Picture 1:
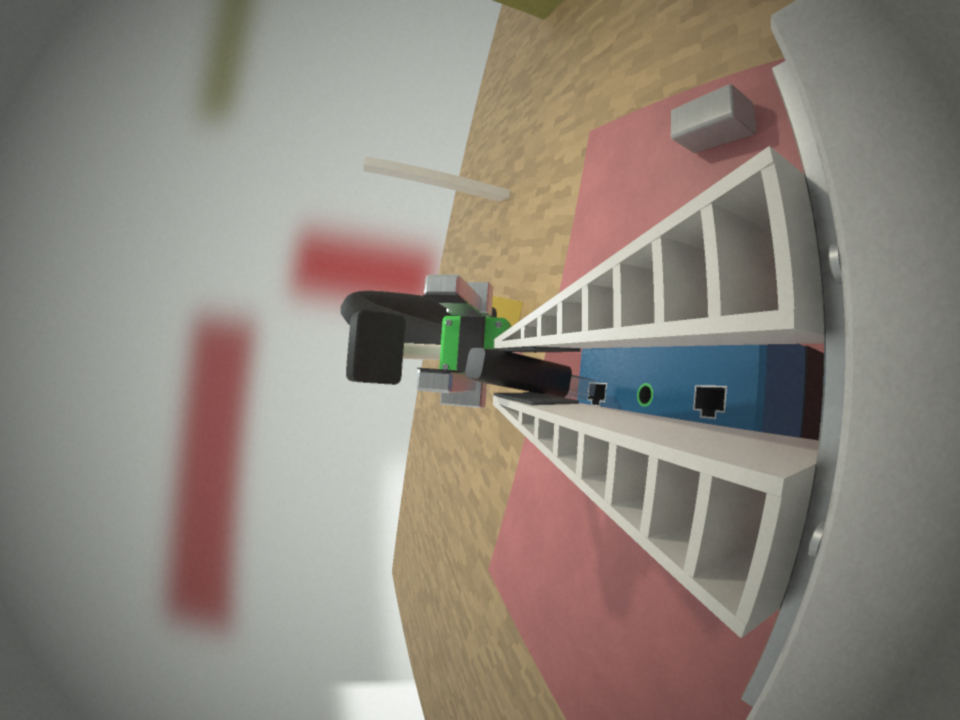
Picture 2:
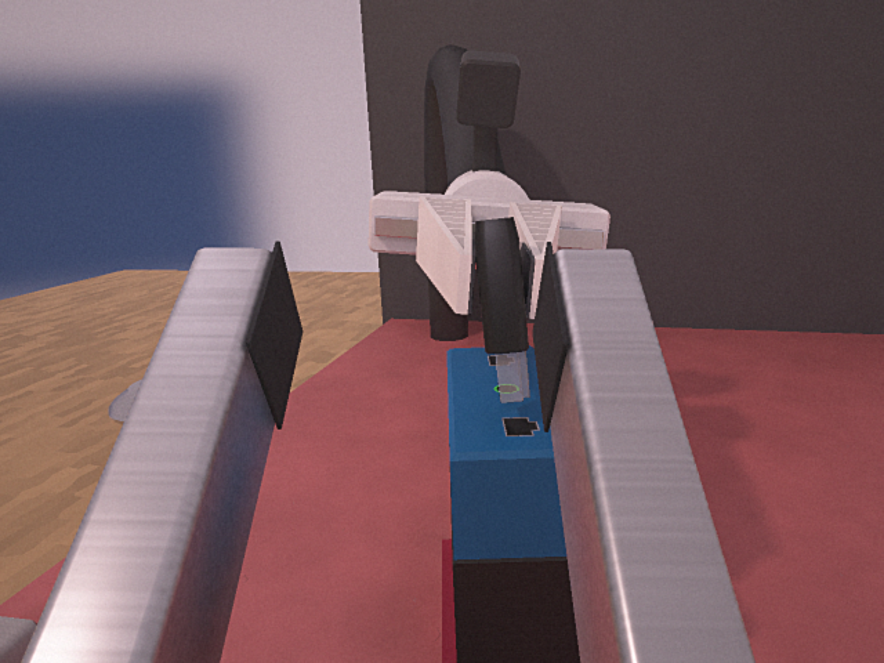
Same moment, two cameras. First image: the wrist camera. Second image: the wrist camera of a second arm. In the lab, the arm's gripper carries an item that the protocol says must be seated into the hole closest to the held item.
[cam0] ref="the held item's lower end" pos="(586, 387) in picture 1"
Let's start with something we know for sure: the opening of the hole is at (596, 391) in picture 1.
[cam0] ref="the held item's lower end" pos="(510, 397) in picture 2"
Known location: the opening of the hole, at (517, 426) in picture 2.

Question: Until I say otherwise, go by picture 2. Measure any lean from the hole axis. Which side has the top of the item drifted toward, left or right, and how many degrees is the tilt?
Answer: Left, 5°

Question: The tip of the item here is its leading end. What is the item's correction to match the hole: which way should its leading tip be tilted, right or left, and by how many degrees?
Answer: Left, 5 degrees

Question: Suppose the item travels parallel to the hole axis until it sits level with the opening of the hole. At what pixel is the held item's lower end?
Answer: (511, 422)

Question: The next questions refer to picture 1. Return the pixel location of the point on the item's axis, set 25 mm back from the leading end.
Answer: (538, 376)

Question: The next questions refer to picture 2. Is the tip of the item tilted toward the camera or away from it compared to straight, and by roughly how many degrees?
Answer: Toward the camera, 6°

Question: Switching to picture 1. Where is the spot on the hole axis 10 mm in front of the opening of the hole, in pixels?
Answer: (578, 389)

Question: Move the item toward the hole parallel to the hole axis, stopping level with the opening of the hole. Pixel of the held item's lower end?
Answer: (601, 388)

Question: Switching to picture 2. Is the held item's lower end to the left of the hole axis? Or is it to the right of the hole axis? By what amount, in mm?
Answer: 1.8 mm left

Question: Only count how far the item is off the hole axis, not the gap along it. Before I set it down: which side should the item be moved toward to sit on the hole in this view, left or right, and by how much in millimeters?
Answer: Right, 1.8 millimeters

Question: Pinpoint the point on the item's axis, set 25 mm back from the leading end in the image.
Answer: (503, 315)

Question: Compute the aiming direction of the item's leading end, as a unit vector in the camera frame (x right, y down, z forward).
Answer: [0.11, 0.98, 0.15]

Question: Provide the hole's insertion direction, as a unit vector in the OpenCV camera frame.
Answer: [0.05, 0.96, 0.27]

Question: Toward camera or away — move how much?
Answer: 2.9 mm toward the camera.

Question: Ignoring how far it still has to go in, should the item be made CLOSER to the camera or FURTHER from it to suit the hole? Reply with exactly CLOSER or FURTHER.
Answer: CLOSER
